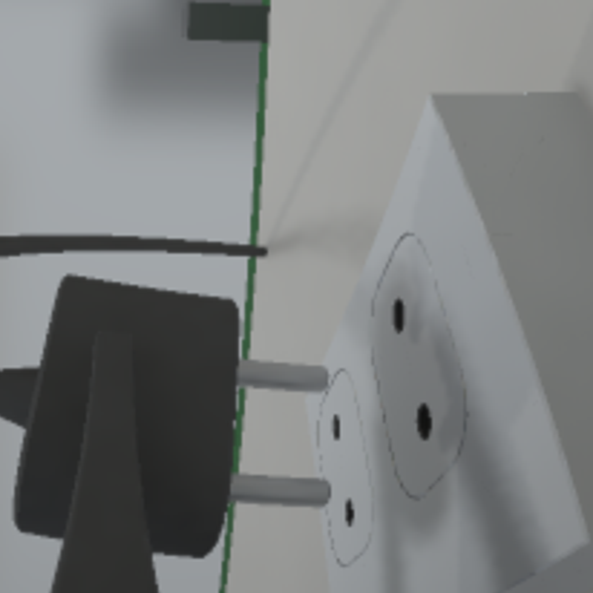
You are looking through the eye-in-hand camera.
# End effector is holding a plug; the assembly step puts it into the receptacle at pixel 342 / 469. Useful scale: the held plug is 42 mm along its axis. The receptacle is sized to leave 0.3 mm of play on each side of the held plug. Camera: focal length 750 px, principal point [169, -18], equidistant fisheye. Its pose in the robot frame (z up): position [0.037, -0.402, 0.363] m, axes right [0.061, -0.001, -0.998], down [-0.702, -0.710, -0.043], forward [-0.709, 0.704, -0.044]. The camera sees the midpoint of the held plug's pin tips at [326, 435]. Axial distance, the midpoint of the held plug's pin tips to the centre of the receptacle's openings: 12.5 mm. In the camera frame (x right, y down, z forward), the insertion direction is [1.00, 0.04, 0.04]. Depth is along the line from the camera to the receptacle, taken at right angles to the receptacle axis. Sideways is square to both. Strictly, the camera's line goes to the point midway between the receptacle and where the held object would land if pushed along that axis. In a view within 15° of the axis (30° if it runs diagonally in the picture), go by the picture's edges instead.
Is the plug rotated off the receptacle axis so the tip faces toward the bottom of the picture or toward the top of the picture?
Down
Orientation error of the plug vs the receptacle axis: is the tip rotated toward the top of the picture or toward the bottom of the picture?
Down
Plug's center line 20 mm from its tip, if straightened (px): [191, 439]
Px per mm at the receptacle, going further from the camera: 1.4
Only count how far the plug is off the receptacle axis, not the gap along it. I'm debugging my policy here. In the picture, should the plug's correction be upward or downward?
Downward
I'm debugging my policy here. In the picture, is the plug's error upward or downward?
Upward
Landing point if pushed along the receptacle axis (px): [406, 427]
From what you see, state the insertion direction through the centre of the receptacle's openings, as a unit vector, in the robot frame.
[0.00, 0.00, -1.00]
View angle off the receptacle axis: 74.2 deg
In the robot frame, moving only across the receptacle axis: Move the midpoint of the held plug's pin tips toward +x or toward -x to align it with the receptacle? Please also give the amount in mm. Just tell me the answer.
-x, 37.0 mm
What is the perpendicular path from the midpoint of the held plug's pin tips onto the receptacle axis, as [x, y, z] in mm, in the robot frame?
[-37.0, -1.0, 0.0]
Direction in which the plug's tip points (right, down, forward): [0.99, 0.16, -0.01]
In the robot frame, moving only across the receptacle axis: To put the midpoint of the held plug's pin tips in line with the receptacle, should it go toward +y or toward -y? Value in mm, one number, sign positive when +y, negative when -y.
-1.0
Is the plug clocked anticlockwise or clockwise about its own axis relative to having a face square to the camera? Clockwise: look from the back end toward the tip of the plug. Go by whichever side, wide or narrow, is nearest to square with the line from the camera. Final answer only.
Anticlockwise
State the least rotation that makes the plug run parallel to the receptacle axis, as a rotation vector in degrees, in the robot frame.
[7, -3, 0]
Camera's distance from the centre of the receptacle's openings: 15.6 cm
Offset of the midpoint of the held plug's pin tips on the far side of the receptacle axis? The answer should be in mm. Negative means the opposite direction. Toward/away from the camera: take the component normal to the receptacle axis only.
-36.5
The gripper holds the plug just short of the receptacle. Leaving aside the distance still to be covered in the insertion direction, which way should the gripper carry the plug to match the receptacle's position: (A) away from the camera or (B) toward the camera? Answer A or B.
A
